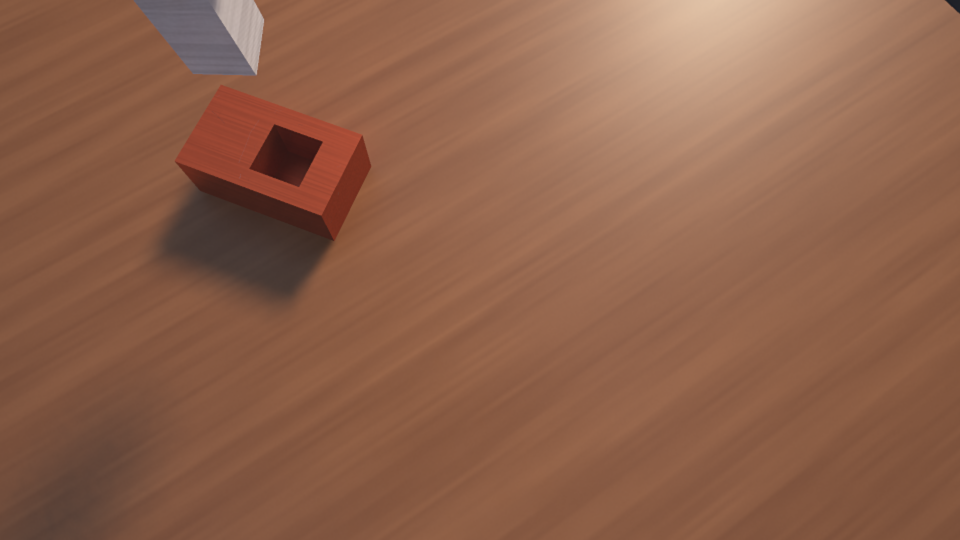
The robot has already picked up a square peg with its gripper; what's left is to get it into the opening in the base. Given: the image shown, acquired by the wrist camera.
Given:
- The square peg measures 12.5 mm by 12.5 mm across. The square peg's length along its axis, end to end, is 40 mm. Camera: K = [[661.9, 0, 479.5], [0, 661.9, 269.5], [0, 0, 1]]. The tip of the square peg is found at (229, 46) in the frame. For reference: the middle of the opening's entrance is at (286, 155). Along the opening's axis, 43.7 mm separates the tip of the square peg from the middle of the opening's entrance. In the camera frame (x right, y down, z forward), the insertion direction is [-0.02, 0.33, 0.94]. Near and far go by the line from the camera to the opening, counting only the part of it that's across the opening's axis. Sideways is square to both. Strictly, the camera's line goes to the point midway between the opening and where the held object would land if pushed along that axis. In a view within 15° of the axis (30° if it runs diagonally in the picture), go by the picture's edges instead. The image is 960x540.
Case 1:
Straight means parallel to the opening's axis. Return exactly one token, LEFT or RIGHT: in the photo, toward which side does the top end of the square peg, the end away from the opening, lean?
LEFT
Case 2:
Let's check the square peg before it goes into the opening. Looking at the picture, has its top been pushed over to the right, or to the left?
Left
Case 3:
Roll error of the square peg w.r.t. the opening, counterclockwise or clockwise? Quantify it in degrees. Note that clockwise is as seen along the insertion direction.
19 deg counterclockwise
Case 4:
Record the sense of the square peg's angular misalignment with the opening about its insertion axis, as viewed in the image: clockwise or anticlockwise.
anticlockwise
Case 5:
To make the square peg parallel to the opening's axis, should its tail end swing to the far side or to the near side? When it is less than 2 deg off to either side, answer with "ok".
far side
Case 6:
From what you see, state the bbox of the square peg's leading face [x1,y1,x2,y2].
[193, 18, 264, 75]
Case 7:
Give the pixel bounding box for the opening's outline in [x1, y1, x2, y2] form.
[249, 124, 323, 187]
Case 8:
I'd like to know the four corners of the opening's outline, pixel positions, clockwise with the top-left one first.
(274, 124), (323, 141), (299, 187), (249, 168)
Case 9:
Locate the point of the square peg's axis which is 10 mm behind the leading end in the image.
(208, 14)
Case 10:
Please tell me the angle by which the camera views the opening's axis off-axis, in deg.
32
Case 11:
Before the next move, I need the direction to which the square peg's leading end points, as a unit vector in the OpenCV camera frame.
[0.02, 0.25, 0.97]
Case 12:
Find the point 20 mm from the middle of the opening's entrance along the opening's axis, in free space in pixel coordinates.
(264, 112)
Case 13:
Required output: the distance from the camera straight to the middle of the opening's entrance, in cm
18.1 cm
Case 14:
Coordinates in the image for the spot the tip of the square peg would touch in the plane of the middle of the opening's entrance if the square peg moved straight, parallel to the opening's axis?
(286, 155)
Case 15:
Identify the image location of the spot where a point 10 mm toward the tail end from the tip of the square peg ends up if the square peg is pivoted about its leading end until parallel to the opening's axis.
(210, 11)
